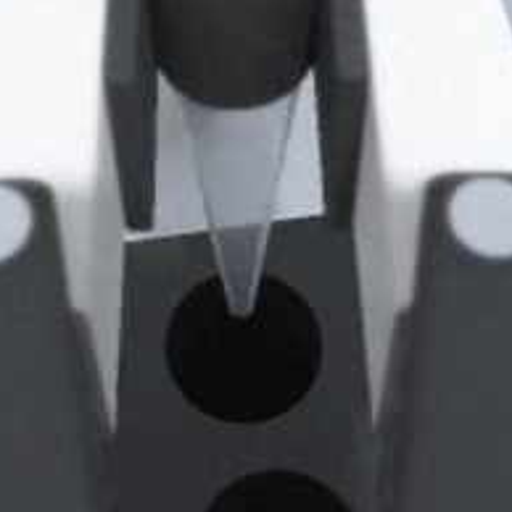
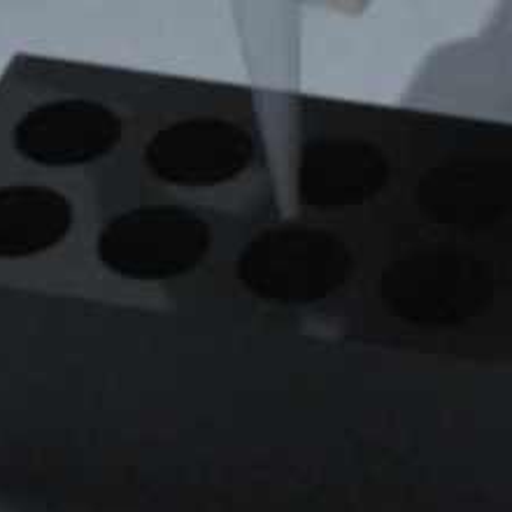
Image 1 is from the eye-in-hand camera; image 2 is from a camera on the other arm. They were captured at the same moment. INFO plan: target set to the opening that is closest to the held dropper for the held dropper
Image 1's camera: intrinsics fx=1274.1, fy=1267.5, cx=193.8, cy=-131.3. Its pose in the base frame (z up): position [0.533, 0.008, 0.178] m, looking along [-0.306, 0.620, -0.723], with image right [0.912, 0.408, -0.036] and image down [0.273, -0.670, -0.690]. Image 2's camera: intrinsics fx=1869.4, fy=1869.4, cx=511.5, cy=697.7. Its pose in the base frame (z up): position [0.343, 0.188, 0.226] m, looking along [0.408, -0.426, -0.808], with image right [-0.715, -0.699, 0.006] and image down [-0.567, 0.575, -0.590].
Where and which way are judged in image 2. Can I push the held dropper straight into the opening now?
Yes. It's lined up and straight, so guide it straight in.

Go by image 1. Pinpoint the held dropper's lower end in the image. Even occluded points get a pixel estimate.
(241,306)

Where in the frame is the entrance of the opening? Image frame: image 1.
(243,344)

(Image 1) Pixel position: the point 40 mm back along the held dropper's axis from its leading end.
(235,80)

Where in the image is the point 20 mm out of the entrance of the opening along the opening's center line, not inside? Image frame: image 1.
(241,255)

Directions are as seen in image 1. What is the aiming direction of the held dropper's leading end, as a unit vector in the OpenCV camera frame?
[0.04, 0.69, 0.72]

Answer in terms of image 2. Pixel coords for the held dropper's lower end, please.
(289,215)

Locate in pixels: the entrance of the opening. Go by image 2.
(294,264)

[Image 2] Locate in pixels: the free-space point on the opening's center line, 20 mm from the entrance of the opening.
(281,149)

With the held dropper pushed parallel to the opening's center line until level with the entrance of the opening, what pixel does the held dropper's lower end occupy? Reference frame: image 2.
(295,264)

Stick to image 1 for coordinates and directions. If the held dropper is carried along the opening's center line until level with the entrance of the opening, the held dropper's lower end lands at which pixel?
(241,343)
